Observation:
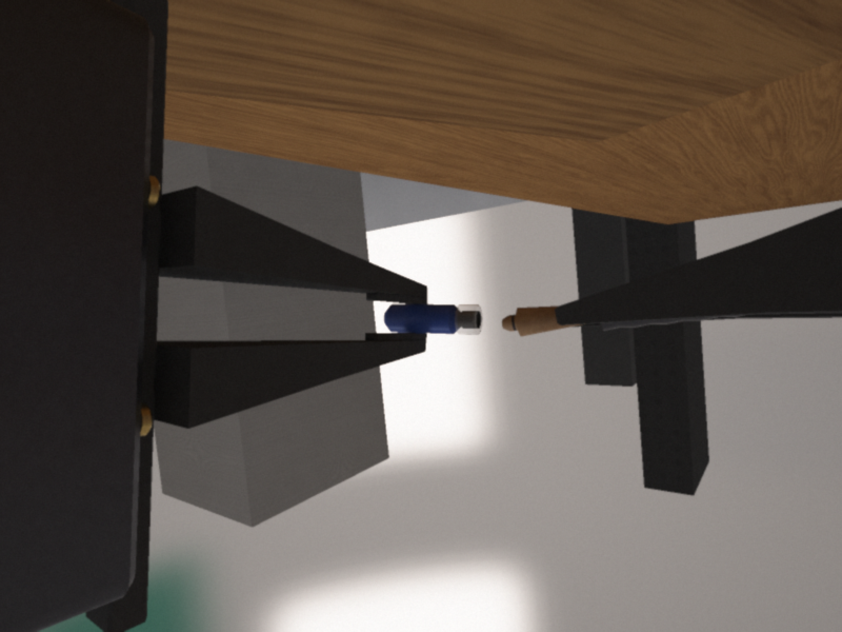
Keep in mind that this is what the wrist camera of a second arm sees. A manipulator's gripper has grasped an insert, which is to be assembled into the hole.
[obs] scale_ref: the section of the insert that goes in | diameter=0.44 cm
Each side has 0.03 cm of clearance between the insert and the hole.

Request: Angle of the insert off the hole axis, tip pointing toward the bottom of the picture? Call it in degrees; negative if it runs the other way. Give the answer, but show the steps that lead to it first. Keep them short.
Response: Tip at (503, 324)
10 mm back along its center line: (539, 319)
If it were straight, that would be at (540, 324)
The difference has a component of 5.2 px toward the top of the picture
At about 3.77 px/mm, that's 5.2 / 3.77 = 1.4 mm
Its back end leans asin(1.4 / 10) = 8° that way, so its tip points toward the bottom of the picture
Final answer: +8

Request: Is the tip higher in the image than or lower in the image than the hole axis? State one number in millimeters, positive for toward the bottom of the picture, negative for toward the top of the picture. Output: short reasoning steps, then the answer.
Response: Tip at (503, 324), hole at (478, 319)
Gap along the axis ≈ 7.2 mm
Pushed straight in, it lands at (477, 323)
Its miss has a component of 3.7 px toward the bottom of the picture
Scale that way ≈ 3.57 px/mm
Offset = 3.7 / 3.57 = 1.0 mm
Final answer: +1.0

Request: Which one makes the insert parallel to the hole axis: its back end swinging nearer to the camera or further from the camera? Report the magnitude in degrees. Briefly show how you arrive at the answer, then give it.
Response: Tip at (503, 324)
10 mm back along its center line: (539, 319)
If it were straight, that would be at (540, 324)
The difference has a component of 0.2 px nearer to the camera
At about 0.69 px/mm, that's 0.2 / 0.69 = 0.3 mm
Its back end leans asin(0.3 / 10) = 2° that way, so its tip points further from the camera
Final answer: Further, 2°
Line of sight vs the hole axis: 73°
